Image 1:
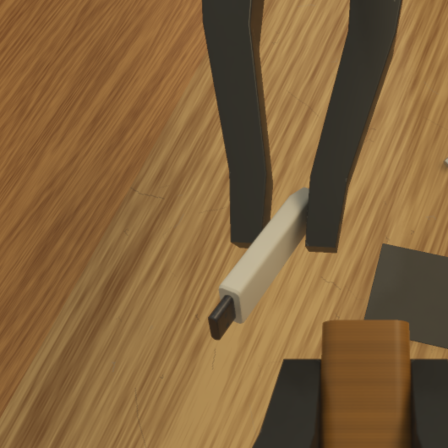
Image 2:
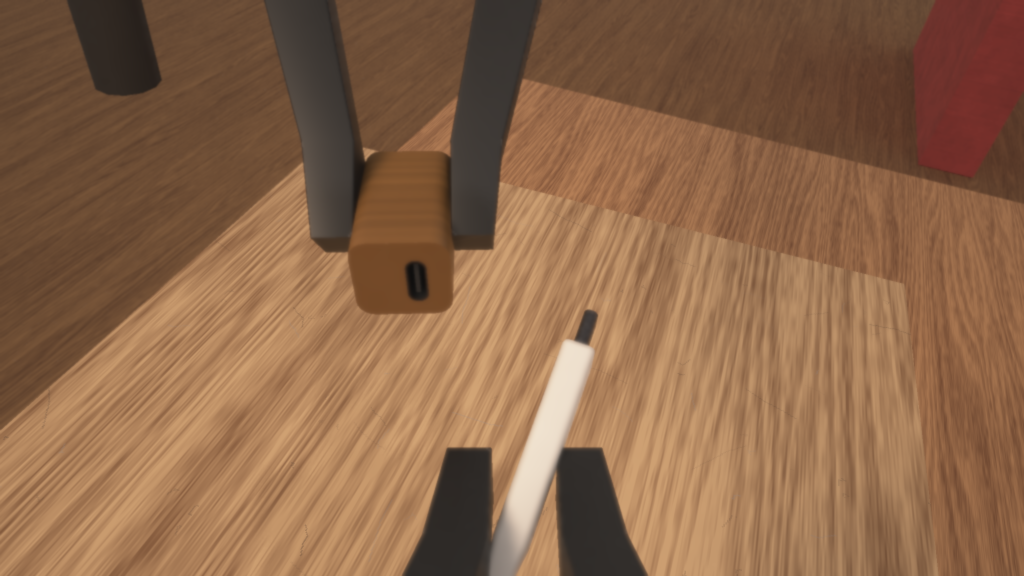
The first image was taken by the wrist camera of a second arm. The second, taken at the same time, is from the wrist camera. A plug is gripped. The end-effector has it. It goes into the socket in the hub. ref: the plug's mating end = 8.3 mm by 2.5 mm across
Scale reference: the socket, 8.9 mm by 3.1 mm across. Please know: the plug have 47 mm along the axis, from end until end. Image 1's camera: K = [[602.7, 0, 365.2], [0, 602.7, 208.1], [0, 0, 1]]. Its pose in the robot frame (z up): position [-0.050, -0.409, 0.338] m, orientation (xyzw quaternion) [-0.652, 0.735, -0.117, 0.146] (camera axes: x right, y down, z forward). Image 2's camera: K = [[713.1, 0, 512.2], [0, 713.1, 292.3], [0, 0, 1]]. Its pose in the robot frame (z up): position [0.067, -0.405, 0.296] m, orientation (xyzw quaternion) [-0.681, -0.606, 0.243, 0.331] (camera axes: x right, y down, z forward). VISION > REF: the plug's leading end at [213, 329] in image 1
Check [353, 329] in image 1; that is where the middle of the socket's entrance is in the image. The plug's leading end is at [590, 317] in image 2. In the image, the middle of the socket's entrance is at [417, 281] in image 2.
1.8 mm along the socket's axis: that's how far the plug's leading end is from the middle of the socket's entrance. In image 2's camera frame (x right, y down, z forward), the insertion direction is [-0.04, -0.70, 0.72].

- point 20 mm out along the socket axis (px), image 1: [353, 238]
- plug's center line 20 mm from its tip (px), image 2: [554, 421]
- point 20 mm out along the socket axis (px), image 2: [409, 371]
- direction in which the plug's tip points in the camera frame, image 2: [0.35, -0.87, 0.34]
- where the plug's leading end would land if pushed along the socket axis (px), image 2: [589, 310]
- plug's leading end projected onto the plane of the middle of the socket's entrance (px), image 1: [212, 337]

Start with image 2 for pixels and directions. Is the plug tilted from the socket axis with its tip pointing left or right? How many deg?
23 degrees right

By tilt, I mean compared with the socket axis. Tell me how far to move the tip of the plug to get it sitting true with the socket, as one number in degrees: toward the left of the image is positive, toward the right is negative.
23°

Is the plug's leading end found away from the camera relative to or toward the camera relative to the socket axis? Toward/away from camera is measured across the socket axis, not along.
away

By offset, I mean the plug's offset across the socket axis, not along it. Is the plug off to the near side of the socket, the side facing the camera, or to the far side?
far

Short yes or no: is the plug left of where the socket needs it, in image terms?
No

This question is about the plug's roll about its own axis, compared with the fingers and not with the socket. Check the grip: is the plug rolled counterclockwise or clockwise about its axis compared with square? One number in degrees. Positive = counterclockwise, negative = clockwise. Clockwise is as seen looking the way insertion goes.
1

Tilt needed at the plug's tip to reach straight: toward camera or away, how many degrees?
Away, 24°

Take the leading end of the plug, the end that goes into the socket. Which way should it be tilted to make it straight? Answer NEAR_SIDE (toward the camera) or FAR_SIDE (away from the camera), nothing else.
FAR_SIDE

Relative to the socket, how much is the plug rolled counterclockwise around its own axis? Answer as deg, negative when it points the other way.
-1

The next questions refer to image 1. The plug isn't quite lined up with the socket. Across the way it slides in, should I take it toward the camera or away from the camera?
toward

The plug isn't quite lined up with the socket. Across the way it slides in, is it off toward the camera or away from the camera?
away
